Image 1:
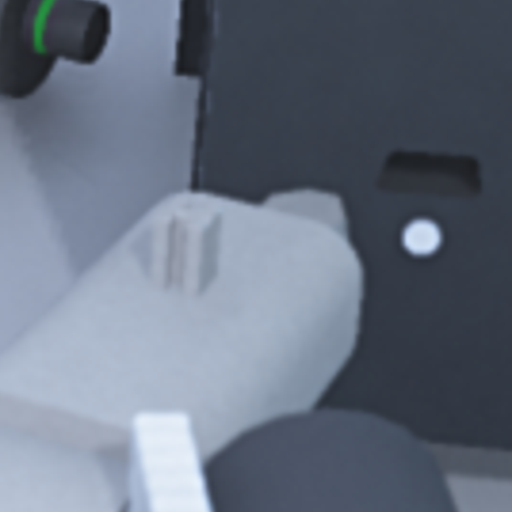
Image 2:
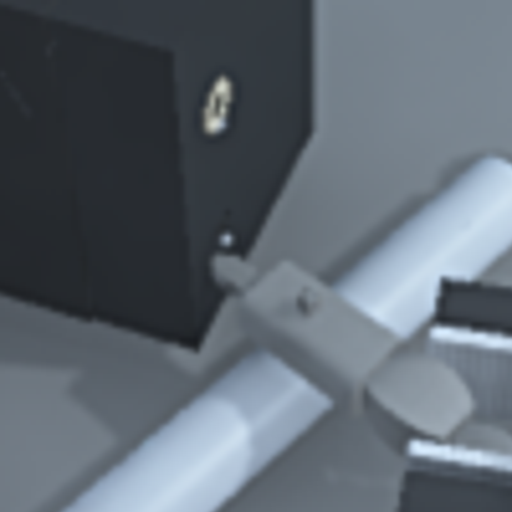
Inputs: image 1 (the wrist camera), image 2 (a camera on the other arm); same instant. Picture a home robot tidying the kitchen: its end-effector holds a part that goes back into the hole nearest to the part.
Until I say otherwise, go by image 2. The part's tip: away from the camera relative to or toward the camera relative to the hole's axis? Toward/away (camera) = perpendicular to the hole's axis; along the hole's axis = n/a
toward

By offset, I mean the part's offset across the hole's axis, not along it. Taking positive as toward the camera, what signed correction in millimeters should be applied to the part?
-2.1 mm

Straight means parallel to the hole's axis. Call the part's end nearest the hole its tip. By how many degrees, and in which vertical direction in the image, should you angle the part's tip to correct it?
17° down

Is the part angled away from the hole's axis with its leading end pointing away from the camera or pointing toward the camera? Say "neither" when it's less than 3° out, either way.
away
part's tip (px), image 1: [322, 200]
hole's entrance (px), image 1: [430, 174]
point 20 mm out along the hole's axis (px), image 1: [445, 348]
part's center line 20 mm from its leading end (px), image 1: [189, 350]
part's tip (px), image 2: [214, 259]
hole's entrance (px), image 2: [224, 224]
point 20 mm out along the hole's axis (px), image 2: [335, 257]
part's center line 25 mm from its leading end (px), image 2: [326, 340]
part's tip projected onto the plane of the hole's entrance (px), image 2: [210, 258]
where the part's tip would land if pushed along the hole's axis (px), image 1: [322, 194]

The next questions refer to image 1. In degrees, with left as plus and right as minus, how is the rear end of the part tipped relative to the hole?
+21°

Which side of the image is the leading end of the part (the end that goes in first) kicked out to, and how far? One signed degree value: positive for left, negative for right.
-21°
